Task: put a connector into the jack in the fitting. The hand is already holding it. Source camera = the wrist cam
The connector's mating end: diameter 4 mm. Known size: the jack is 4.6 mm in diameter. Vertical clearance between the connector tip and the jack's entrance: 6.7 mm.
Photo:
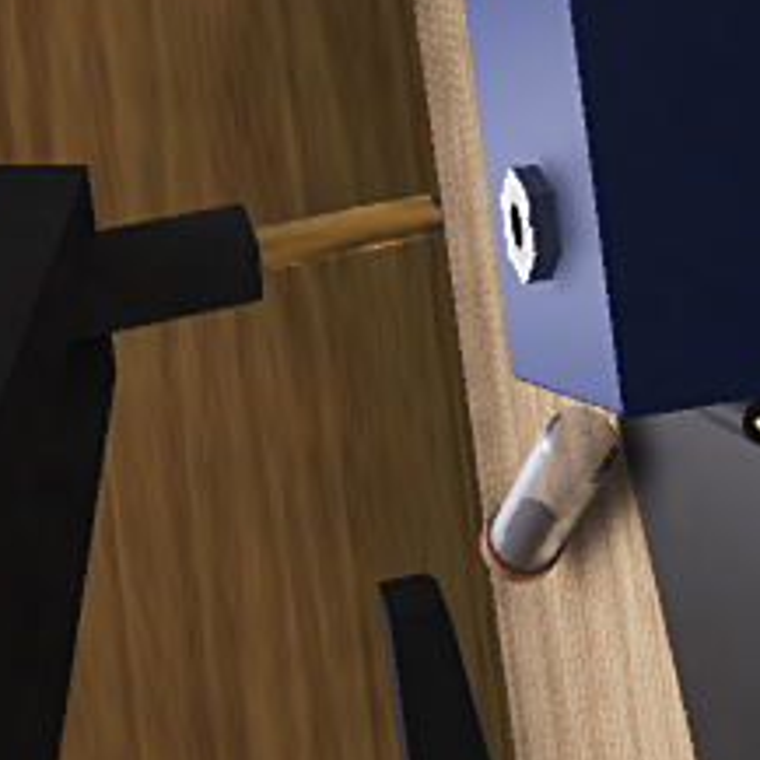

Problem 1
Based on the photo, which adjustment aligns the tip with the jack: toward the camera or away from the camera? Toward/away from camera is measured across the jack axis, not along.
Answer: toward
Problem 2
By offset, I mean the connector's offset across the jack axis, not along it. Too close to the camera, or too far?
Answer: Too far.
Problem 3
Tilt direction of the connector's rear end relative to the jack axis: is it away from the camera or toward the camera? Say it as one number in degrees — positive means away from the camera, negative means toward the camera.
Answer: -5
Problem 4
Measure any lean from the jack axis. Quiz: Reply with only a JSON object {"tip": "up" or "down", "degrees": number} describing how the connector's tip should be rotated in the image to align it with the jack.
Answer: {"tip": "down", "degrees": 4}
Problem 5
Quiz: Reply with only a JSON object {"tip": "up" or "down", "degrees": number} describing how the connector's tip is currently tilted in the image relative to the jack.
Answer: {"tip": "up", "degrees": 4}
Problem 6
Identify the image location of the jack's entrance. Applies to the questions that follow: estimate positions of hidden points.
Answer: [517, 225]
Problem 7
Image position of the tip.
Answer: [436, 213]
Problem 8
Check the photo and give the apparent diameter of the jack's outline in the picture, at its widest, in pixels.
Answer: 49 px
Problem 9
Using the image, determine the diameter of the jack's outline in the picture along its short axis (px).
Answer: 11 px
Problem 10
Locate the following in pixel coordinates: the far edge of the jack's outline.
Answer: [511, 226]
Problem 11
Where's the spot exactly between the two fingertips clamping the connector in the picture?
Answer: [57, 261]
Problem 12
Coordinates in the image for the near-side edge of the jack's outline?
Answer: [523, 225]
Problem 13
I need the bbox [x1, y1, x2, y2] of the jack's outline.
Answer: [510, 201, 523, 250]
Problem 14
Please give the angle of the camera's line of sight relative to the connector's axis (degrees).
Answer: 74 deg
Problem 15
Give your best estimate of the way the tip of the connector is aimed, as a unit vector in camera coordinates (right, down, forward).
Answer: [0.94, -0.20, 0.28]
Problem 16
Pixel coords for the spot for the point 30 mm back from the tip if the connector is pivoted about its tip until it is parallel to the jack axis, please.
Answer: [112, 256]
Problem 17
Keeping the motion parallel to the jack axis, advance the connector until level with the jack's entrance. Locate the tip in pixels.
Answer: [505, 204]
